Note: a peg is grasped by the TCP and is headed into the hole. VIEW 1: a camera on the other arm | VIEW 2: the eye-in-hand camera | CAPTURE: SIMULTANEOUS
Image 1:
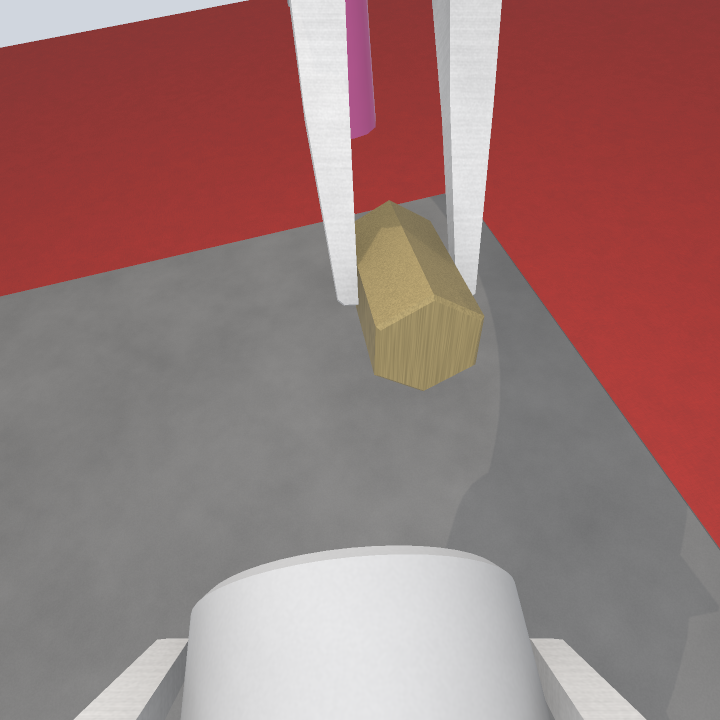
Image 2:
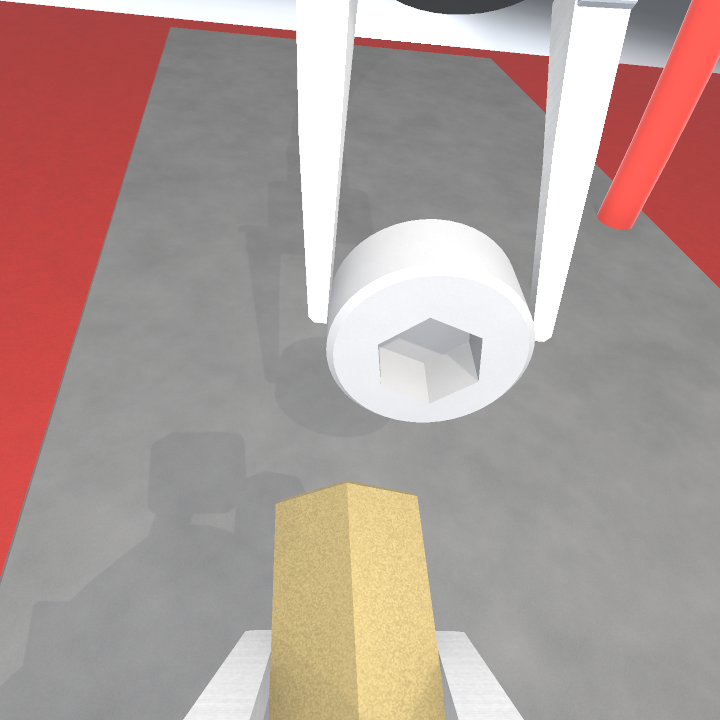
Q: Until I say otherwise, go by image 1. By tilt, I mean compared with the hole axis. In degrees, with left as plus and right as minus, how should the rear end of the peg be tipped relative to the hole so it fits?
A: -5°
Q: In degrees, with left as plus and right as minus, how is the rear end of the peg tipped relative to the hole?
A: +5°
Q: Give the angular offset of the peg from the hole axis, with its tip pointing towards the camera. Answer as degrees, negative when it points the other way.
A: 10
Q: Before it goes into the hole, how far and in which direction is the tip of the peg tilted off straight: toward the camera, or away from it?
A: 10° toward the camera
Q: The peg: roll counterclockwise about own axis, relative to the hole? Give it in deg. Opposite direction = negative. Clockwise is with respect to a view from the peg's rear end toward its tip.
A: -5
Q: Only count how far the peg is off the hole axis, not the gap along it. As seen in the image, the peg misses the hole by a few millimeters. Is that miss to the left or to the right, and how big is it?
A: To the right, 28 mm
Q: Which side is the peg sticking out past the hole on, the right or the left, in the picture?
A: right
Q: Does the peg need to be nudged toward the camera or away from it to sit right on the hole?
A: Away from it
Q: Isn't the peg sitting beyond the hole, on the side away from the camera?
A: No
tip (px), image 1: [429, 348]
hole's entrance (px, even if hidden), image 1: [354, 601]
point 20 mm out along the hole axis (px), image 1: [347, 516]
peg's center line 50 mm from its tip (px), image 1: [393, 261]
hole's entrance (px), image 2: [429, 363]
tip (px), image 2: [346, 510]
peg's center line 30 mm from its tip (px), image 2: [354, 653]
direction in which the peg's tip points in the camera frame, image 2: [-0.06, -0.80, 0.60]
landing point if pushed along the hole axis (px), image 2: [350, 337]
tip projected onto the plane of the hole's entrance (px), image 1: [479, 576]
